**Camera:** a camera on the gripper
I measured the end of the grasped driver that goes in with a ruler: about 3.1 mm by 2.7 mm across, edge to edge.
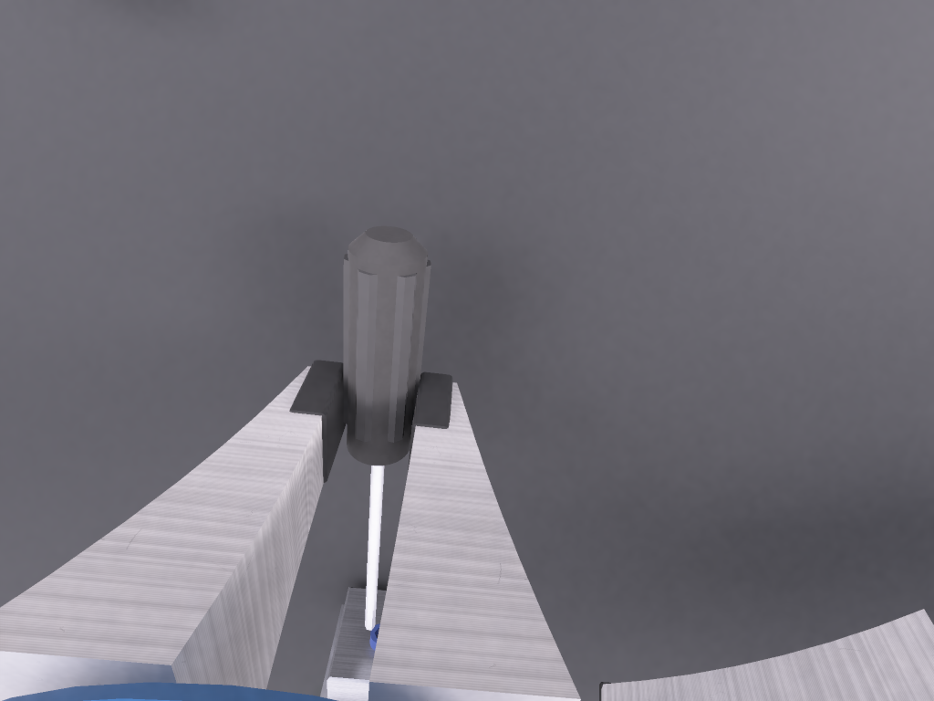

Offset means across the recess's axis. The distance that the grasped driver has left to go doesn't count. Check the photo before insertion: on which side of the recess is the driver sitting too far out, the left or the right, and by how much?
The left, 3.3 mm
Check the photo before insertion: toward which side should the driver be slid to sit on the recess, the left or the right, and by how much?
The right, 3.3 mm
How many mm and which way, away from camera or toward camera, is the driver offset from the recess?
1.1 mm toward the camera.
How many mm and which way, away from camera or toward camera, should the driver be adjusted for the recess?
1.1 mm away from the camera.
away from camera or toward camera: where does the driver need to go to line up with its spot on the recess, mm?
away from camera, 1.1 mm
